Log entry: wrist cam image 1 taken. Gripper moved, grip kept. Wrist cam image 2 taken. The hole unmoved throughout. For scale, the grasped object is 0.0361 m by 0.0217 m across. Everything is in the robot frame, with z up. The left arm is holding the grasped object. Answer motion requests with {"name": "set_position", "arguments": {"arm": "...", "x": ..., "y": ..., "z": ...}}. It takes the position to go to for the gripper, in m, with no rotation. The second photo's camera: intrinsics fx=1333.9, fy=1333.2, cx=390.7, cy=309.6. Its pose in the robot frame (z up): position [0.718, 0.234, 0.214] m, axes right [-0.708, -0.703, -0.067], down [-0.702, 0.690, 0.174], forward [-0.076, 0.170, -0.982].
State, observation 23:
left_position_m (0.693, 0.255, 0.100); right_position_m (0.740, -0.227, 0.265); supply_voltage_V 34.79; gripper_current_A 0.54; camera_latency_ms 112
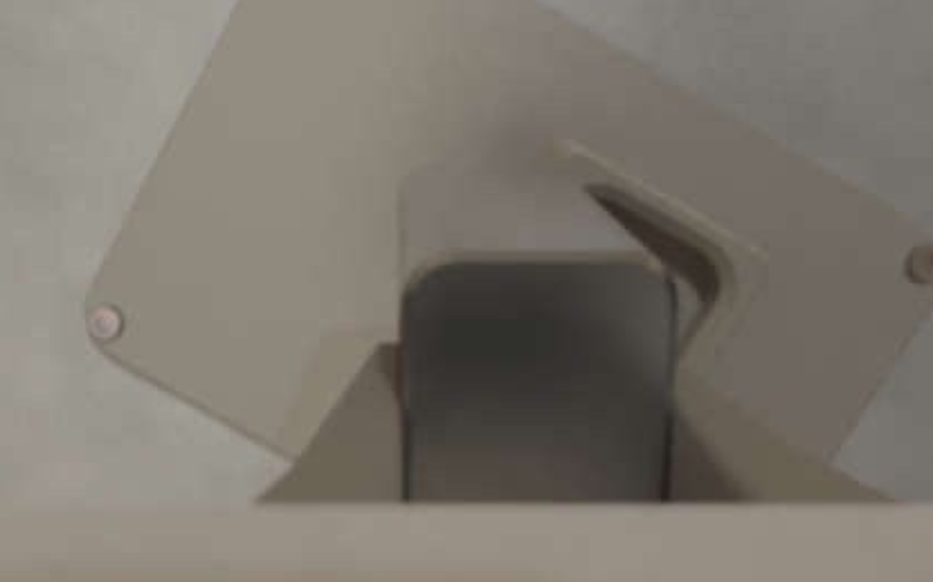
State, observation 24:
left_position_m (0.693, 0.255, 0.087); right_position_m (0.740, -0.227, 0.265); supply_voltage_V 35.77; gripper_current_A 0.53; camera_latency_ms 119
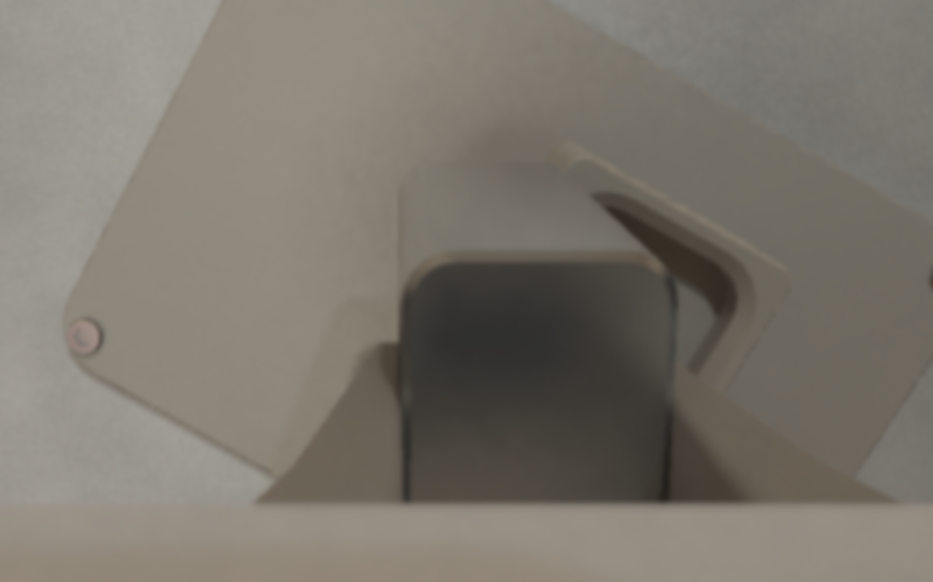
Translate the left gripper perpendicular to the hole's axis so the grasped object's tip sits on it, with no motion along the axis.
{"name": "set_position", "arguments": {"arm": "left", "x": 0.677, "y": 0.251, "z": 0.087}}
